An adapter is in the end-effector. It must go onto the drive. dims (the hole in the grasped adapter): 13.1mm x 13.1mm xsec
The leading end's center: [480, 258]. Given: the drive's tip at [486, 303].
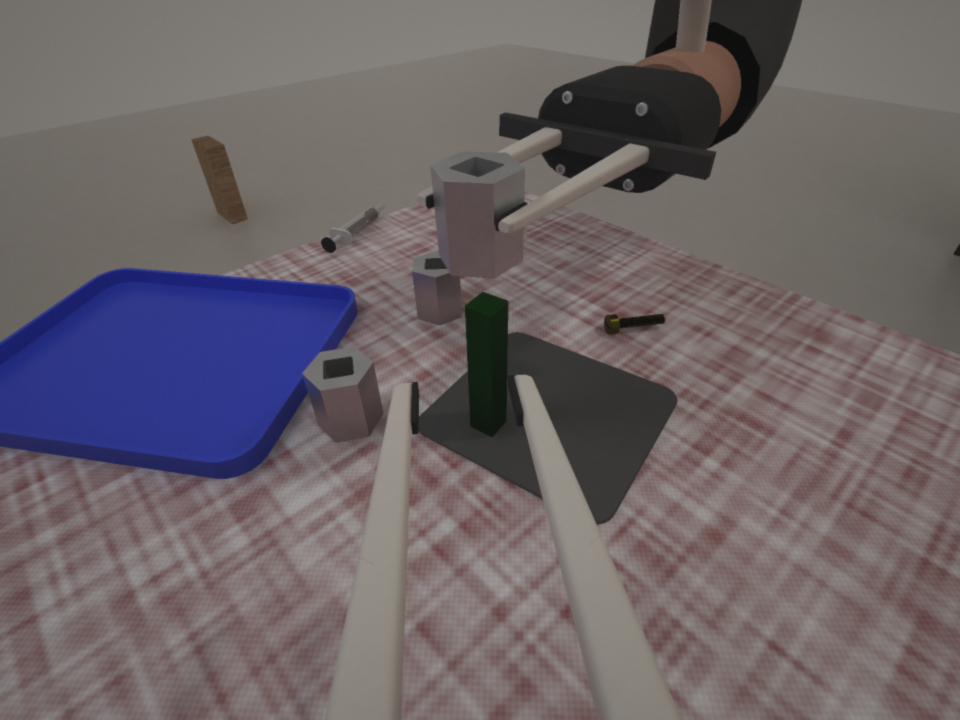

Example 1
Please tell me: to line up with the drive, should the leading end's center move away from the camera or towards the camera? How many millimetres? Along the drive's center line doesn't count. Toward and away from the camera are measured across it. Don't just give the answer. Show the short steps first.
Leading end at [480, 258], drive at [486, 303]
Gap along the axis ≈ 20.1 mm
Pushed straight on, it lands at [481, 305]
Its miss has a component of 1.2 px towards the camera
Scale that way ≈ 1.45 px/mm
Offset = 1.2 / 1.45 = 0.8 mm
So: away, 0.8 mm
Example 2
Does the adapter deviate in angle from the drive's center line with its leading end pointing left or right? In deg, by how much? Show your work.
Leading end at [480, 258]
30 mm back along its center line: [477, 175]
If it were straight, that would be at [478, 174]
The difference has a component of 1.5 px left
At about 3.11 px/mm, that's 1.5 / 3.11 = 0.5 mm
Its top leans asin(0.5 / 30) = 1° that way, so its leading end points right
So: right, 1 degree
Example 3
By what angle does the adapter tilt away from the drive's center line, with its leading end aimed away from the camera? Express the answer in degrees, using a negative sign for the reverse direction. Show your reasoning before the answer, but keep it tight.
If it were straight, the adapter would be seen about 61° from end-on
It's seen about 61° from end-on
Its top leans 61 - 61 = 0°
So: 0
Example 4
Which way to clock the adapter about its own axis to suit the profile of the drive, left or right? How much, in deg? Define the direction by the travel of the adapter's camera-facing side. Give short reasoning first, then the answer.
Across its leading end, its midline runs from [453, 247] to [509, 269]
Matched to the drive, that would run from [450, 248] to [512, 267]
So it's rolled about 7° left
So: right, 7 degrees
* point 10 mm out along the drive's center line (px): [486, 281]
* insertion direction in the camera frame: [0.02, 0.77, 0.64]
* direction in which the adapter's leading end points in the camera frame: [0.04, 0.76, 0.65]
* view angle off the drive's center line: 57 degrees
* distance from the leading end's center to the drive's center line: 2.2 mm
